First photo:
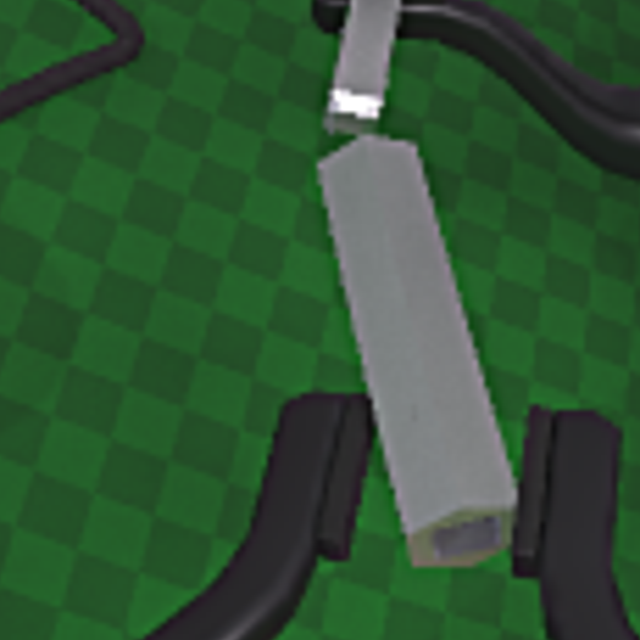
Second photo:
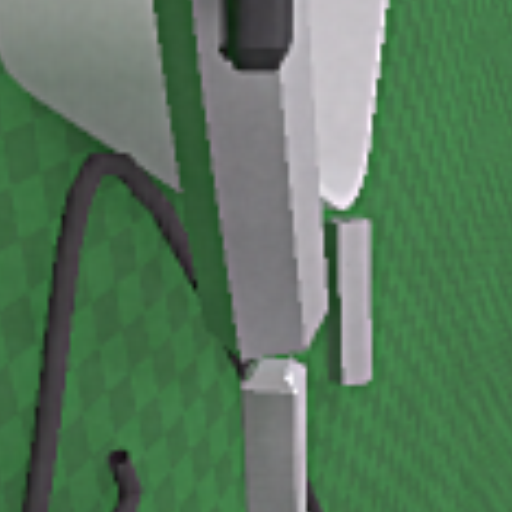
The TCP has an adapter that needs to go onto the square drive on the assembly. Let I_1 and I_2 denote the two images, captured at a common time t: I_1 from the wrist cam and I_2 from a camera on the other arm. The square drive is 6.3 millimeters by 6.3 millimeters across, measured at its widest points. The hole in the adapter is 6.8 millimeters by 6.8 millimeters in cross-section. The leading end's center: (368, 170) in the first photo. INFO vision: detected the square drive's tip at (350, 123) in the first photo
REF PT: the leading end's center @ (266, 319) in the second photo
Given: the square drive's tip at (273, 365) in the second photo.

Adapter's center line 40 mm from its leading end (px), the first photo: (447, 471)
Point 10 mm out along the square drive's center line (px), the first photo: (339, 182)
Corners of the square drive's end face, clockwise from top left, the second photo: (254, 353), (300, 356), (292, 378), (245, 375)
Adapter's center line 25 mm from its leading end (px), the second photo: (242, 117)
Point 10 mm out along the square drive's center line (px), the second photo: (272, 281)
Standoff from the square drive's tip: 7.0 mm
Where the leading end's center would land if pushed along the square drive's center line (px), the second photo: (267, 379)
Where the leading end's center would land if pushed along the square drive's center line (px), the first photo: (375, 129)
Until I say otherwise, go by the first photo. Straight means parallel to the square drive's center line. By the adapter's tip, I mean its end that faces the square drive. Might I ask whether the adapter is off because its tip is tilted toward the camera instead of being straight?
Yes
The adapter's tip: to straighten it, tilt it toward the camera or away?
Away, by 2.3°.
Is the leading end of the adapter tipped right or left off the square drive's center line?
Left
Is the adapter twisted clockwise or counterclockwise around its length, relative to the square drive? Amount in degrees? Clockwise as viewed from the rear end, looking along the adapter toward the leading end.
Counterclockwise, 16.9°
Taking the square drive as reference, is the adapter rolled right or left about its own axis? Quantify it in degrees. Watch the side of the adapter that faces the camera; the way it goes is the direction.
Left, 16.9°
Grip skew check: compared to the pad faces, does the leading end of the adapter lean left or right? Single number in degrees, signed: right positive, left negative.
-20.8
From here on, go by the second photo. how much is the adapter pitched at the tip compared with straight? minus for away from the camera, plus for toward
-17.6°
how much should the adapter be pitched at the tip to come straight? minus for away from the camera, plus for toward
+17.6°
